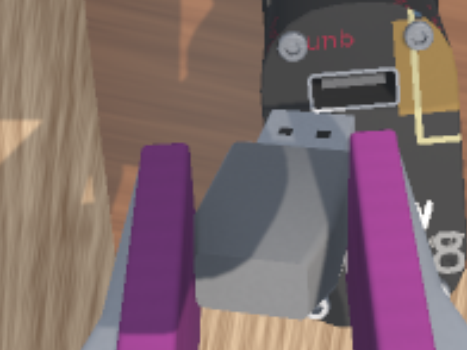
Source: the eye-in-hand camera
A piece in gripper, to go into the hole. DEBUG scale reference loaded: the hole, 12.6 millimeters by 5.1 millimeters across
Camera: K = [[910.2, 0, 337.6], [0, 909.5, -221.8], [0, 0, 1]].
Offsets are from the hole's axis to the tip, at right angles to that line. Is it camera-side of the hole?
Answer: No.
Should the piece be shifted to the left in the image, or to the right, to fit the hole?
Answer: It should be shifted to the right.
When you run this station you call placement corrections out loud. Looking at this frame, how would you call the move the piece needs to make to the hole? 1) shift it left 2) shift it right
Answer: 2
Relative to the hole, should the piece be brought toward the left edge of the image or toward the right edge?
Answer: It should be brought toward the right edge.
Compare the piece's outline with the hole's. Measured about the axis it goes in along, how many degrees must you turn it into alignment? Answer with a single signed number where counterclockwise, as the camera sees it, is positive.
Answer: +3 degrees
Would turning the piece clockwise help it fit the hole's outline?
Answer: No.
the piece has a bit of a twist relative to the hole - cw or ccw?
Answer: cw
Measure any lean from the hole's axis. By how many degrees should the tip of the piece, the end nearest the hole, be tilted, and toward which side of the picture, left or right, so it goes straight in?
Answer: 12° to the left
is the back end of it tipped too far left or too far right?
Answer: left
